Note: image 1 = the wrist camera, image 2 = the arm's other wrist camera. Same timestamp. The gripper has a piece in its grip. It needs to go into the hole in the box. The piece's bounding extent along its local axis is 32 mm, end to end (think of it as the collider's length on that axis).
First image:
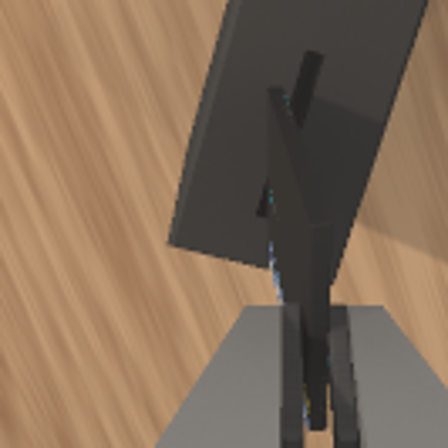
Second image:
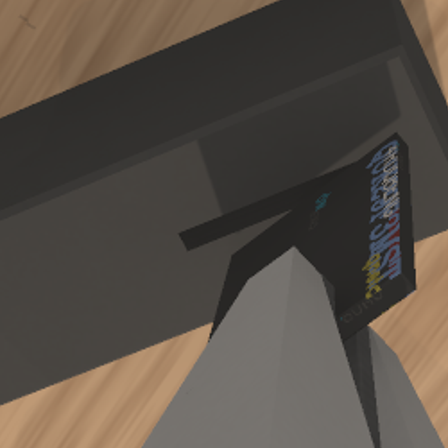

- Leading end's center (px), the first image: (275, 171)
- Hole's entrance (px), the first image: (289, 137)
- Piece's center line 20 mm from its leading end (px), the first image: (300, 261)
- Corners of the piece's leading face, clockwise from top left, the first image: (266, 86), (283, 85), (282, 252), (267, 253)
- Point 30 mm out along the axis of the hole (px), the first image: (291, 272)
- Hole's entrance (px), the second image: (279, 203)
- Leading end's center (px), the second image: (318, 200)
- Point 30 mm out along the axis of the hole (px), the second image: (278, 386)
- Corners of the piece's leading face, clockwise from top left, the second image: (231, 254), (396, 131), (408, 145), (243, 268)
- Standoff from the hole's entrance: 0.1 cm
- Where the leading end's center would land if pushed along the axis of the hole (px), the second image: (318, 193)
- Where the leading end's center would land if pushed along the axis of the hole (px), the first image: (275, 166)

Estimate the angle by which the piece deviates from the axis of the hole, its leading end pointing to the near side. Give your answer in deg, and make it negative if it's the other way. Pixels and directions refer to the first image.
1

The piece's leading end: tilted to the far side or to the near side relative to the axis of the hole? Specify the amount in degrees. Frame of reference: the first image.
Near side, 1 degree

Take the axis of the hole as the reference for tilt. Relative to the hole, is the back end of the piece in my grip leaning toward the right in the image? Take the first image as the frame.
Yes

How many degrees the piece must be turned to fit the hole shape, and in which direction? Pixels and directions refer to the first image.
16° clockwise

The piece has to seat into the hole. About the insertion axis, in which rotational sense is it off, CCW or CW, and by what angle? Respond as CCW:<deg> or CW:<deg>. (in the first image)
CCW:16

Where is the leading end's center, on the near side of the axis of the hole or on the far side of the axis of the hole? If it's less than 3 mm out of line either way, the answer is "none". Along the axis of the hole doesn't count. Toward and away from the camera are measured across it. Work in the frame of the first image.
Far side

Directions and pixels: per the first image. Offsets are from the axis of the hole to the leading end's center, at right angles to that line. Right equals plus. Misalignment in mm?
-2 mm

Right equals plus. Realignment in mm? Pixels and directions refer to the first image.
2 mm

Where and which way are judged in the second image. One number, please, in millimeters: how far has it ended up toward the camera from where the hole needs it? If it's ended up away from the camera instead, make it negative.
+1 mm

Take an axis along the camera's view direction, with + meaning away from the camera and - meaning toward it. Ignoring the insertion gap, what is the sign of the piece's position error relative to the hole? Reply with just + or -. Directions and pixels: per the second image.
-

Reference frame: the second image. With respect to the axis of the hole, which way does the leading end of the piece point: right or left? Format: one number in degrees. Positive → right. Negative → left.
5

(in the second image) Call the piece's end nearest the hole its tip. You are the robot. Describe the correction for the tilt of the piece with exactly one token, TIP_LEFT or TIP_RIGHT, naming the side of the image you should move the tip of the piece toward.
TIP_LEFT
